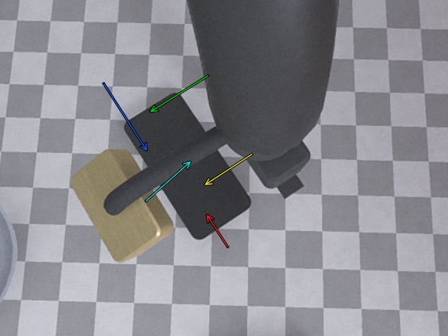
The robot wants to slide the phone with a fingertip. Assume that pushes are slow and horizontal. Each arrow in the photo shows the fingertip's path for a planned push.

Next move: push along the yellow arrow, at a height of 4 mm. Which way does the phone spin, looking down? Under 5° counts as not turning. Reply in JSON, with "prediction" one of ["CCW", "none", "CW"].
{"prediction": "CW"}

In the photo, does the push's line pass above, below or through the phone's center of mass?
Below it

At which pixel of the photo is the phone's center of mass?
(186, 164)

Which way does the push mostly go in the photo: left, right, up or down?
left
